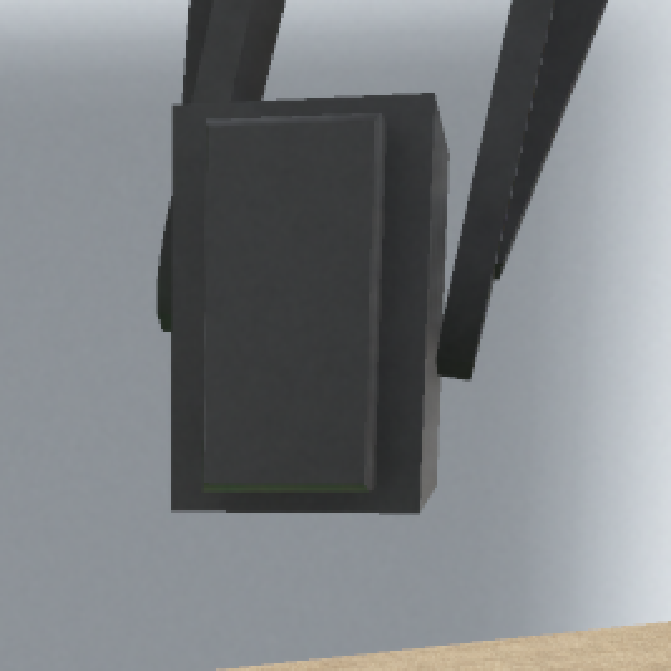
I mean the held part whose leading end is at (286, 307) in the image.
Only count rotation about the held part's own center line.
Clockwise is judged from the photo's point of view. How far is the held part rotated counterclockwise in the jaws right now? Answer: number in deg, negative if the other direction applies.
10
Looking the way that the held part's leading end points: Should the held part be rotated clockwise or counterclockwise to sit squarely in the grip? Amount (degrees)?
Counterclockwise, 10 degrees
